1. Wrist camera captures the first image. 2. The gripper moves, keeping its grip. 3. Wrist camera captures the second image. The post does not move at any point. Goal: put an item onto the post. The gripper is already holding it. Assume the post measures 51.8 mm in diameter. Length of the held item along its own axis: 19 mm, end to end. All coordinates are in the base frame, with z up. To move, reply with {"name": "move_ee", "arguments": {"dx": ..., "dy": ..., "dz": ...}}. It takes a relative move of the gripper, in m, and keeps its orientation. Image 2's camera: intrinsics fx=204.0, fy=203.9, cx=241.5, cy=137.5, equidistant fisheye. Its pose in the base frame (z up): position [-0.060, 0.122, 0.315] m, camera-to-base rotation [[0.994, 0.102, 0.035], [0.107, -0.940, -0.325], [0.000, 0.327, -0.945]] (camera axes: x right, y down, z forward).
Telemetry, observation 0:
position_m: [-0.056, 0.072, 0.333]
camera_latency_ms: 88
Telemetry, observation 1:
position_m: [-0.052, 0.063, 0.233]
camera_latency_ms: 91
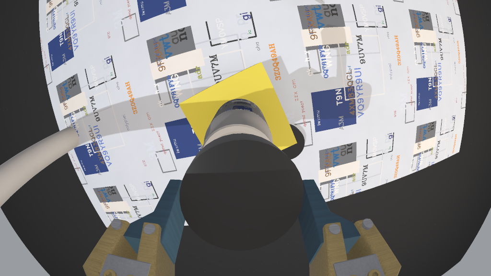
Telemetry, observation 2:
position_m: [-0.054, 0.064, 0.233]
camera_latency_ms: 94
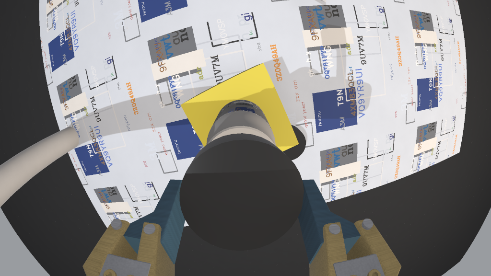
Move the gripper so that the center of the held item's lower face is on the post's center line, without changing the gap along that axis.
{"name": "move_ee", "arguments": {"dx": 0.000, "dy": -0.002, "dz": 0.000}}
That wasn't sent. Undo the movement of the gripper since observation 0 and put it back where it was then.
{"name": "move_ee", "arguments": {"dx": -0.002, "dy": 0.008, "dz": 0.100}}
